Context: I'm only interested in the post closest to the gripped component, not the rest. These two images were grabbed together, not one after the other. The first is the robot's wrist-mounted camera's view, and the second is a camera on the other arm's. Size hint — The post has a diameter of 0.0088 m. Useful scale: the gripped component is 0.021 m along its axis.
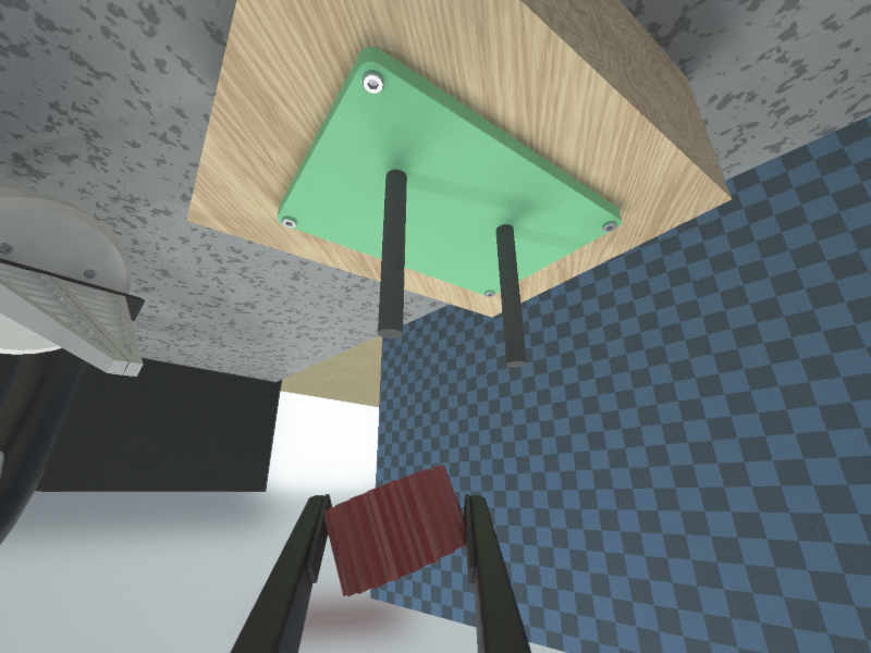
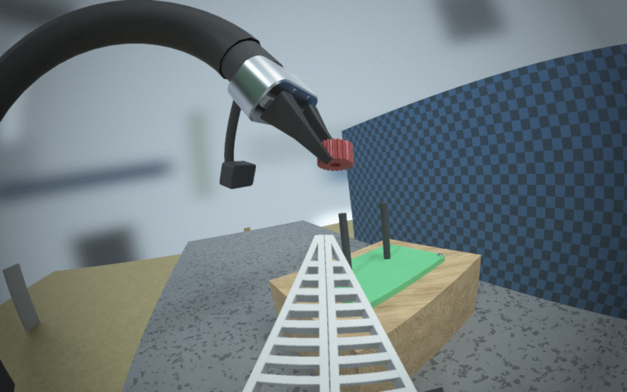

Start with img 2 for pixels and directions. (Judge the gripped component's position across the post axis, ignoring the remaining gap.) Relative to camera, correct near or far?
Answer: Near

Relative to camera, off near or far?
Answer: Far

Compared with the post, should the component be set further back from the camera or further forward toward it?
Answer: Further forward

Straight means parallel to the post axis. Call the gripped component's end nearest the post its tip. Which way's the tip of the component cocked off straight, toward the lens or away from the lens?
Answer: Toward

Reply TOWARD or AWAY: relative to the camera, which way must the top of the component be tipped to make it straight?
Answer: TOWARD

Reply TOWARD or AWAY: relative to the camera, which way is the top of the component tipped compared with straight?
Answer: AWAY

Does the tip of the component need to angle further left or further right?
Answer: Further right

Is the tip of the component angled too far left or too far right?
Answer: Too far left
